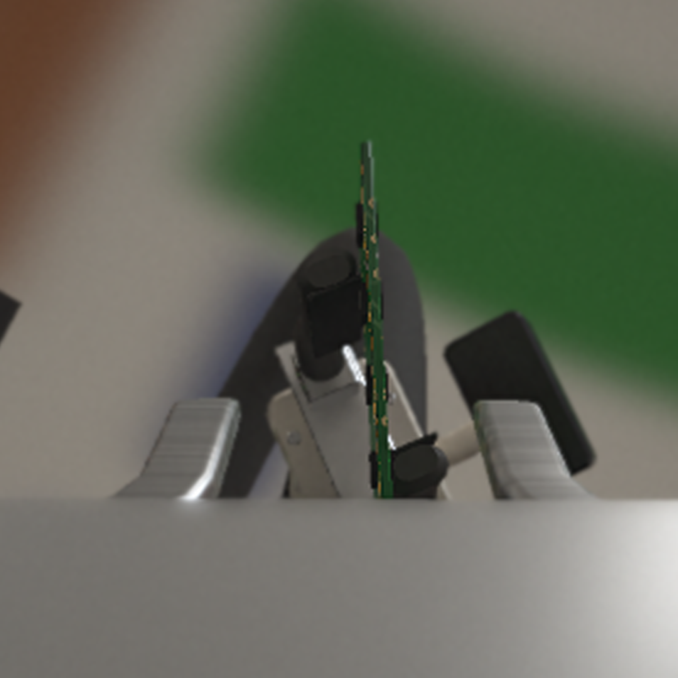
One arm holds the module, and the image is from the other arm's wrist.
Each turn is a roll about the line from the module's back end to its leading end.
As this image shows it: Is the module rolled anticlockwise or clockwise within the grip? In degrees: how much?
Clockwise, 21°
